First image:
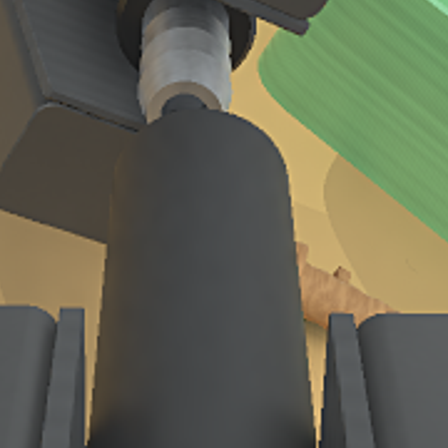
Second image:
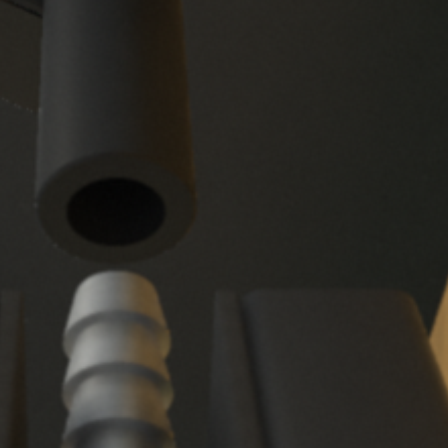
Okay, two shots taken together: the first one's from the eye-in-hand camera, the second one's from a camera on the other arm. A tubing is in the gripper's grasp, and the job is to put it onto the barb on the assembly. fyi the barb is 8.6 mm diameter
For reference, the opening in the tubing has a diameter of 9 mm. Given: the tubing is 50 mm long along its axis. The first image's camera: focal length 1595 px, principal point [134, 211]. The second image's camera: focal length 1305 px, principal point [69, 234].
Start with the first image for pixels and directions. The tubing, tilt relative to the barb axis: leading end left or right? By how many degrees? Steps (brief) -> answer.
Leading end at [200, 186]
30 mm back along its center line: [201, 401]
If it were straight, that would be at [201, 401]
The difference has a component of 0.0 px left
At about 15.07 px/mm, that's 0.0 / 15.07 = 0.0 mm
Its rear end leans asin(0.0 / 30) = 0° that way
Answer: 0°
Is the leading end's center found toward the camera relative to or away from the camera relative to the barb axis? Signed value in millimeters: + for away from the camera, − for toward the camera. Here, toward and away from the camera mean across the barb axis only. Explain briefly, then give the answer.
The first image: leading end at [200, 186], barb at [184, 115]
The second image: leading end at [115, 212], barb at [116, 298]
Let g be the gap along the axis, d the offset away from the first image's camera, and s the offset to the right in the first image
s ≈ 1.4 mm
In the first image it looks 5.8 mm out along the axis: 0.44 g + 0.9 d - 0.01 s = 5.8
In the second image it looks 7.7 mm out along the axis: 0.77 g - 0.34 d - 0.55 s = 7.7
Solving: g = 11.4 mm, d = 0.9 mm
Answer: 0.9
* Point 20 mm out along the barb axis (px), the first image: [183, 228]
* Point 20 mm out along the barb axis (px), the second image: [113, 134]
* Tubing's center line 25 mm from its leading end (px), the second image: [113, 37]
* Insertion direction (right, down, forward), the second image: [-0.01, 0.73, -0.68]
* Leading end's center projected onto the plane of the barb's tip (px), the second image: [117, 310]
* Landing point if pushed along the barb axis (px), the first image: [200, 125]
